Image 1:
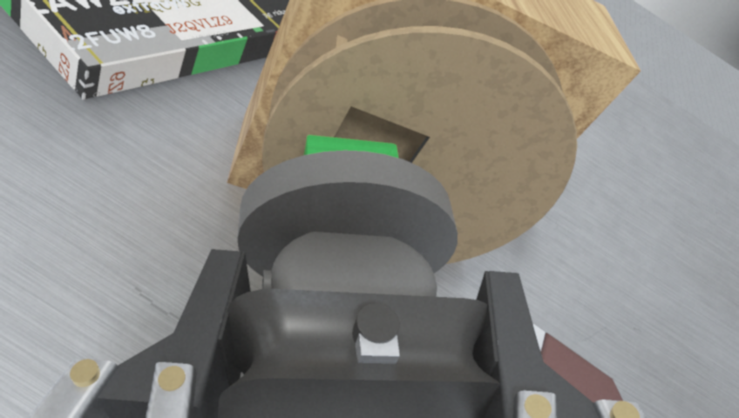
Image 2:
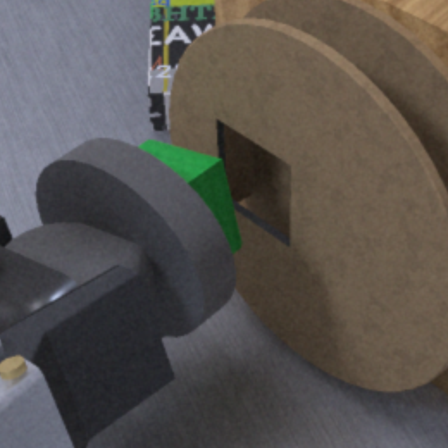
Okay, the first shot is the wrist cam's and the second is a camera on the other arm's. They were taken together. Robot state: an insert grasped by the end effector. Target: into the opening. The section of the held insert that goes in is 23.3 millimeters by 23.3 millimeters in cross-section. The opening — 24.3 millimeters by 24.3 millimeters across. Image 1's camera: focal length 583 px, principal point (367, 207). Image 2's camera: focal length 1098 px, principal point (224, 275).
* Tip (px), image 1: (344, 169)
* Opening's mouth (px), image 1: (372, 152)
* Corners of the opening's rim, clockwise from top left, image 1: (350, 106), (430, 137), (391, 192), (317, 167)
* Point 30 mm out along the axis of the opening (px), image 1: (371, 230)
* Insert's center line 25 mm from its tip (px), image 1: (349, 241)
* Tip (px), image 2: (197, 191)
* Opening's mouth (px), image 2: (253, 183)
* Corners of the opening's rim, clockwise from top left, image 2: (216, 117), (290, 165), (290, 248), (220, 199)
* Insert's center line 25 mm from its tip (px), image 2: (119, 247)
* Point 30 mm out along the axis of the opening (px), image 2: (152, 245)
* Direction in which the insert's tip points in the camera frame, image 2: [0.67, -0.53, 0.52]
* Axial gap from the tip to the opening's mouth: 10 mm
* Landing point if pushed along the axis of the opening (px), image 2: (230, 171)
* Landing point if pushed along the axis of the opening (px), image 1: (345, 145)
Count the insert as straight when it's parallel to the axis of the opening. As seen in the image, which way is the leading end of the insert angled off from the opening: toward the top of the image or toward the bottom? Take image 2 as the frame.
top
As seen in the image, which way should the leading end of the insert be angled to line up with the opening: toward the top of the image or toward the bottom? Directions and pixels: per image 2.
bottom
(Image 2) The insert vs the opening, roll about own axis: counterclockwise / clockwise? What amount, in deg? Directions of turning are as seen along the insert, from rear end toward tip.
13° counterclockwise
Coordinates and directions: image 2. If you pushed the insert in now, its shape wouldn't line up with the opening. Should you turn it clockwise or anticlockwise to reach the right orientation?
Turn it clockwise.
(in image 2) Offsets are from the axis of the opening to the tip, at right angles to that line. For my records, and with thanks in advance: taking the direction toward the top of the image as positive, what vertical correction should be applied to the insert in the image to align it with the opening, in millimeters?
-5 mm
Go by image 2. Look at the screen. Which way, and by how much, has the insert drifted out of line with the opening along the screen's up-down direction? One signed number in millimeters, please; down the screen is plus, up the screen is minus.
-5 mm
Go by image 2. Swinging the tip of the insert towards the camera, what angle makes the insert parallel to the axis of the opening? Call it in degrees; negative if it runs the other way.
+4
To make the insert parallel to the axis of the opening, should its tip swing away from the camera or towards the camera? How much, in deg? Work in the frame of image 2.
4° towards
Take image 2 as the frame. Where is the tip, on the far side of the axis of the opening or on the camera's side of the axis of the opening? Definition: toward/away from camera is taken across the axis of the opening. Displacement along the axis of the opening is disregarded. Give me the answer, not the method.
Far side
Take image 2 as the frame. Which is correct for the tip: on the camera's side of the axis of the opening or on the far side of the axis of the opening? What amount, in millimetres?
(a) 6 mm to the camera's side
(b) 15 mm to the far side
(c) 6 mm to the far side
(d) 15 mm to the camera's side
c
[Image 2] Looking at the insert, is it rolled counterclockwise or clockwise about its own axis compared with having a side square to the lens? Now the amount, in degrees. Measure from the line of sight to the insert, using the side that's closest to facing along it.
36° clockwise
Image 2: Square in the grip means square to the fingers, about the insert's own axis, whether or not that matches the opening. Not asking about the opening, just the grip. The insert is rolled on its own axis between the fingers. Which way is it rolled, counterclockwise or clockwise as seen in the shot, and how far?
Clockwise, 9°
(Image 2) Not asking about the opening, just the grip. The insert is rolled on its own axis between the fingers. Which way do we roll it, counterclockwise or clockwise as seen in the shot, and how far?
Counterclockwise, 9°
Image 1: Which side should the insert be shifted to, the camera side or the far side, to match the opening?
The far side, 2 mm.
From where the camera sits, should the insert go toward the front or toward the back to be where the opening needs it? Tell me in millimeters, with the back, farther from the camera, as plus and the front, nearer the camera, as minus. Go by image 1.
+2 mm
